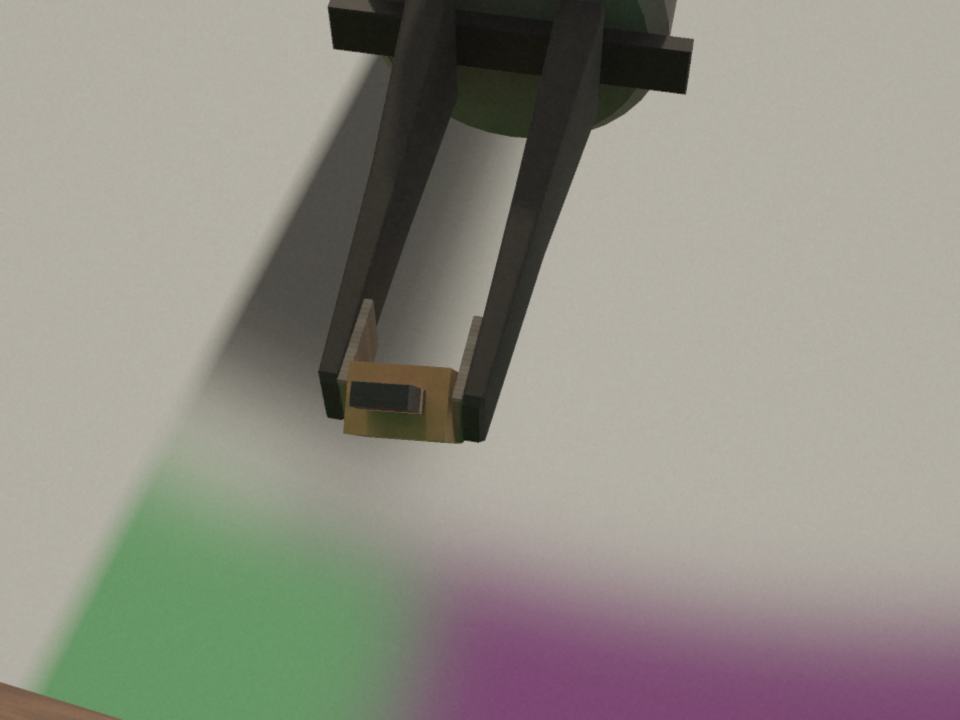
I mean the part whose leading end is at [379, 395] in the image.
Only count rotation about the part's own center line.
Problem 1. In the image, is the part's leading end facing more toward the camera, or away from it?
Toward
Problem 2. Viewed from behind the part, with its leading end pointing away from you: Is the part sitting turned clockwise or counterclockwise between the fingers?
Clockwise
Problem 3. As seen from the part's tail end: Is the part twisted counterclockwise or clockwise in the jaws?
Clockwise
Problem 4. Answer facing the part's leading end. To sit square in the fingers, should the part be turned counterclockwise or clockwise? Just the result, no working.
Clockwise
